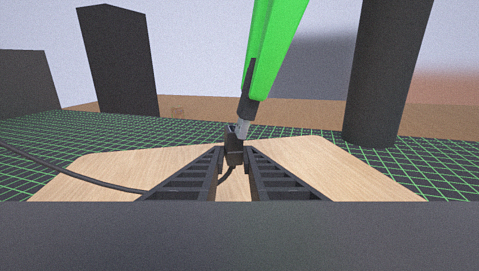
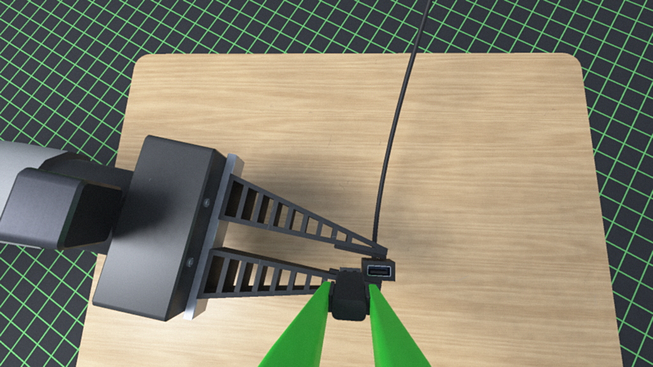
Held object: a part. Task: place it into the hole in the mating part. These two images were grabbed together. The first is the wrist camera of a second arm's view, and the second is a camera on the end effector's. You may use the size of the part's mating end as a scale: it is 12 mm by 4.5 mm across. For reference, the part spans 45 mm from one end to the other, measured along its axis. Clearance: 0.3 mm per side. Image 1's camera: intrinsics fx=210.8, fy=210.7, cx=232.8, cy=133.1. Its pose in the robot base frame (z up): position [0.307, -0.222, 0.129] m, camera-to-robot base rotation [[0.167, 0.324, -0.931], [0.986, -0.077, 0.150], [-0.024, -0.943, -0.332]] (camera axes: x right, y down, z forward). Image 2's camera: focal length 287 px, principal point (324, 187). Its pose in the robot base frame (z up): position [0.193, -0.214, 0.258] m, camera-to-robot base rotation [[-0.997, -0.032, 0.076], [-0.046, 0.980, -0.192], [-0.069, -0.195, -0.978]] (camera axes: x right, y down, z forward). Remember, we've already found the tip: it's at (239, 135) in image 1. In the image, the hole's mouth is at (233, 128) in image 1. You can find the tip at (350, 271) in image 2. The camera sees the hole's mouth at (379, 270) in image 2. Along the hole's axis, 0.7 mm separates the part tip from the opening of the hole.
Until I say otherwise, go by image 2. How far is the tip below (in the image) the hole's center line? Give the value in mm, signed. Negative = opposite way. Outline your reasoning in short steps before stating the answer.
Tip at (350, 271), hole at (379, 270)
Gap along the axis ≈ 0.7 mm
Pushed straight in, it lands at (350, 271)
Its miss has a component of 0.5 px toward the bottom of the picture
Scale that way ≈ 1.79 px/mm
Offset = 0.5 / 1.79 = 0.3 mm
Final answer: 0.3
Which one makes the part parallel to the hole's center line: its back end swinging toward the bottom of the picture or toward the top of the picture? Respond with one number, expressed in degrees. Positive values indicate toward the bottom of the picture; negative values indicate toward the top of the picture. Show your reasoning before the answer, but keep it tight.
Tip at (350, 271)
30 mm back along its center line: (349, 294)
If it were straight, that would be at (350, 279)
The difference has a component of 15.6 px toward the bottom of the picture
At about 2.2 px/mm, that's 15.6 / 2.2 = 7.1 mm
Its back end leans asin(7.1 / 30) = 14° that way, so its tip points toward the top of the picture
Final answer: -14
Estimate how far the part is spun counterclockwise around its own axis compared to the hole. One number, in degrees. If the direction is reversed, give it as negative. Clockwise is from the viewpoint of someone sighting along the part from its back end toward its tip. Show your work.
Across its tip, its midline runs from (339, 270) to (360, 271)
Matched to the hole, that would run from (339, 270) to (360, 271)
So it's rolled about 0°
Final answer: 0
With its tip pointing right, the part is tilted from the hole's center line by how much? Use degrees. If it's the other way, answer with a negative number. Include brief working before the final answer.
Tip at (350, 271)
30 mm back along its center line: (349, 294)
If it were straight, that would be at (350, 279)
The difference has a component of 1.5 px left
At about 2.12 px/mm, that's 1.5 / 2.12 = 0.7 mm
Its back end leans asin(0.7 / 30) = 1° that way, so its tip points right
Final answer: 1
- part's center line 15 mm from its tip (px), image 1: (246, 112)
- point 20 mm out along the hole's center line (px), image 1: (233, 99)
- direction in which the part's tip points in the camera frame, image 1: [-0.25, 0.92, 0.30]
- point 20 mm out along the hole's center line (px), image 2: (383, 276)
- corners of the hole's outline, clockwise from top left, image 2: (368, 265), (390, 266), (390, 276), (367, 274)
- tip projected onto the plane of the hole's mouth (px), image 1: (239, 136)
